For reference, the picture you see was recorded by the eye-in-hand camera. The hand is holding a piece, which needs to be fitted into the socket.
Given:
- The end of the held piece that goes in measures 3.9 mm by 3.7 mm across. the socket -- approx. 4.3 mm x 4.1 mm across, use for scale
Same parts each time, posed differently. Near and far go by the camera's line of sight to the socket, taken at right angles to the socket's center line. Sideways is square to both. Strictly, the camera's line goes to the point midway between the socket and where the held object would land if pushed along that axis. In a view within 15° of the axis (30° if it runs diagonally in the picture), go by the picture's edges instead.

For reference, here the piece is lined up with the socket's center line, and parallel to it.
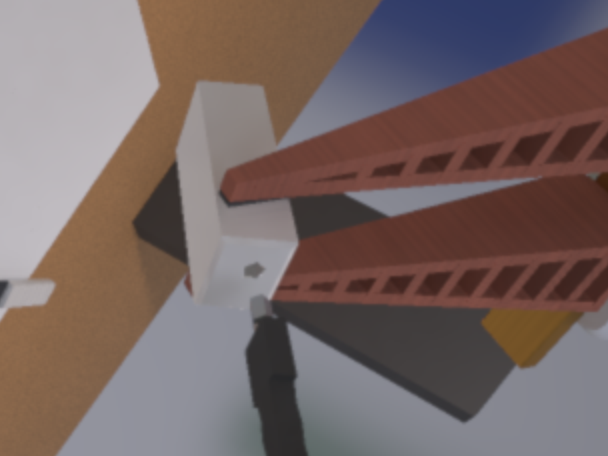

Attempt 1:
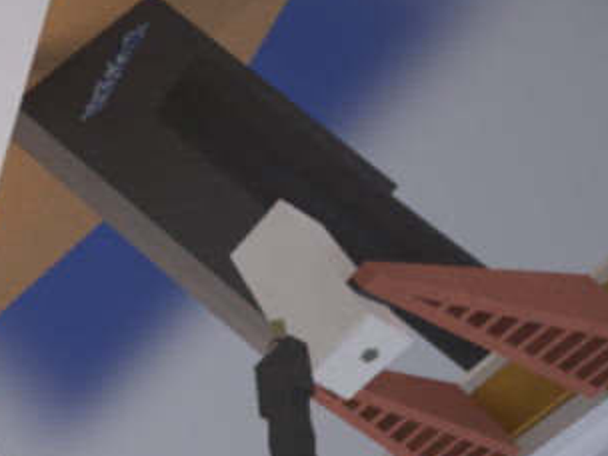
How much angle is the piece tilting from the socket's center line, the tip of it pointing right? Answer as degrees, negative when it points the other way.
13

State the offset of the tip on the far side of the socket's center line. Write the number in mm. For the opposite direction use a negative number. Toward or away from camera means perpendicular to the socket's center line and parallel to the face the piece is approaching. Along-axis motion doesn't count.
-28.7
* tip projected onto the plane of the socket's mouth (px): (262, 301)
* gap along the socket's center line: 8.9 mm

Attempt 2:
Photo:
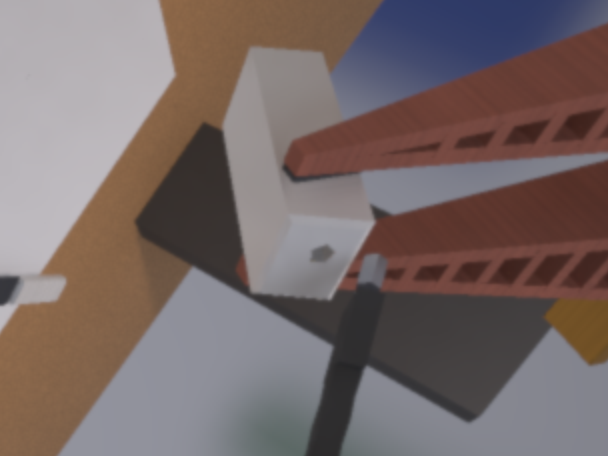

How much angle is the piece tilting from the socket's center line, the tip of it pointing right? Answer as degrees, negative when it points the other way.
23

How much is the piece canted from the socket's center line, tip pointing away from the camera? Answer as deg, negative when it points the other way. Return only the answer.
-9
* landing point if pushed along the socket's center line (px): (373, 252)
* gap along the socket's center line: 1.6 mm

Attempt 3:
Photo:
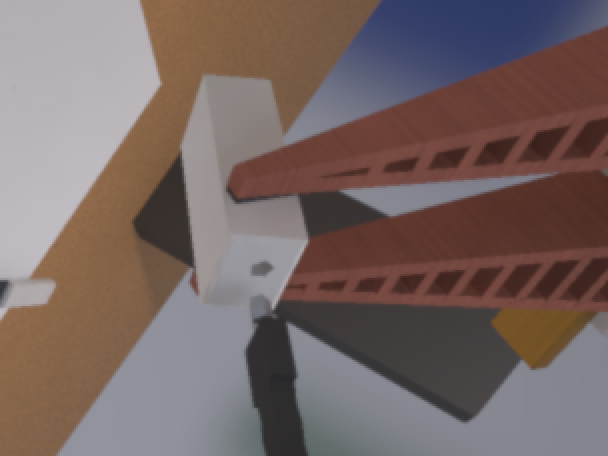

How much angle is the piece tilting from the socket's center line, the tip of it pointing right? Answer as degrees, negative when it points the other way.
0

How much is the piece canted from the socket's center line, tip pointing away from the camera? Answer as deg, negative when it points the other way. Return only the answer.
0

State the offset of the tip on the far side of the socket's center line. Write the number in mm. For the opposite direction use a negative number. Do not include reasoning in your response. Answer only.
3.2
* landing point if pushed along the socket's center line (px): (255, 283)
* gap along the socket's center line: 4.9 mm

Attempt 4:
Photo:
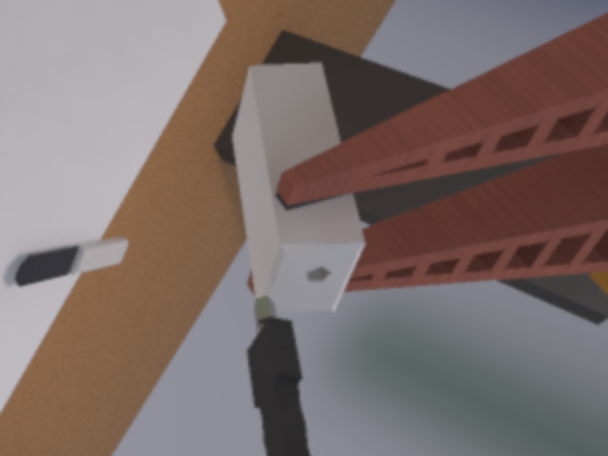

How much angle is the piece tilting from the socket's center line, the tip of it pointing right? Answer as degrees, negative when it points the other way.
-1

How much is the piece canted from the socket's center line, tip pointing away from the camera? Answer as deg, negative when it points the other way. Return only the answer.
5

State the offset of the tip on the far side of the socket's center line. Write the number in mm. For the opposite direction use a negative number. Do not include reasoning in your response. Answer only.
1.0
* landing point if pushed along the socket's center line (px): (261, 291)
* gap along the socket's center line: 2.9 mm

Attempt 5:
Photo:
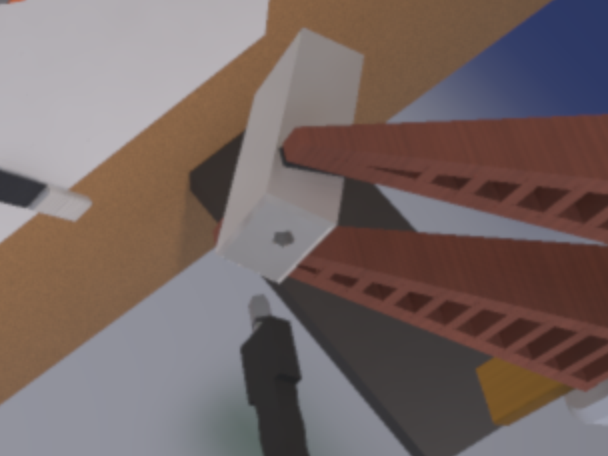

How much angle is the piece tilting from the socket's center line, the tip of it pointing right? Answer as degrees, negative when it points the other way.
-15

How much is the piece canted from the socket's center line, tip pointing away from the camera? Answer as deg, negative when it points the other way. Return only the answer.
2

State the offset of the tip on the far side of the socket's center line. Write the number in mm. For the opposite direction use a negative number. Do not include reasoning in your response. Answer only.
5.2
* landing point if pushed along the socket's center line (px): (267, 257)
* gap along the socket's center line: 12.1 mm
